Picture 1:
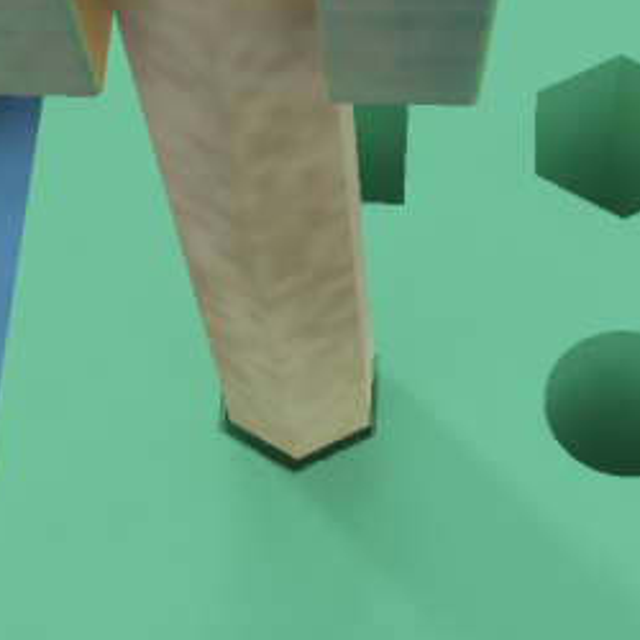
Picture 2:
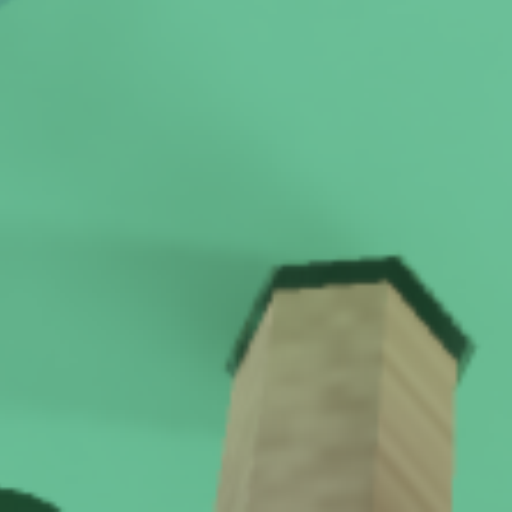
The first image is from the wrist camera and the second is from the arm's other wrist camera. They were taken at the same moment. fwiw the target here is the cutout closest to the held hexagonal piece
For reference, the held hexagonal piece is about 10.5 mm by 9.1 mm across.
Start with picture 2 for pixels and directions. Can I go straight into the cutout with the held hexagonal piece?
Yes. It's lined up and straight, so slide it straight in.
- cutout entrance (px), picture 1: (299, 393)
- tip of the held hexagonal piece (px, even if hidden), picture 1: (303, 392)
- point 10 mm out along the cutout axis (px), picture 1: (283, 310)
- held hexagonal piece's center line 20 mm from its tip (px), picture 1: (269, 204)
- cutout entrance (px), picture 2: (350, 356)
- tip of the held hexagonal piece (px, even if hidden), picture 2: (345, 362)
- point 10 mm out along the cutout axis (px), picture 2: (337, 511)
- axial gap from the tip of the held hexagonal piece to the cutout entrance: 0.2 mm
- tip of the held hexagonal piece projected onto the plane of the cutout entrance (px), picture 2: (345, 360)
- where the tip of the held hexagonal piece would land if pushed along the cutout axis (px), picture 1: (303, 393)
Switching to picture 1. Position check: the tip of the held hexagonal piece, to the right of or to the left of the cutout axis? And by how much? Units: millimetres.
right, 0.3 mm
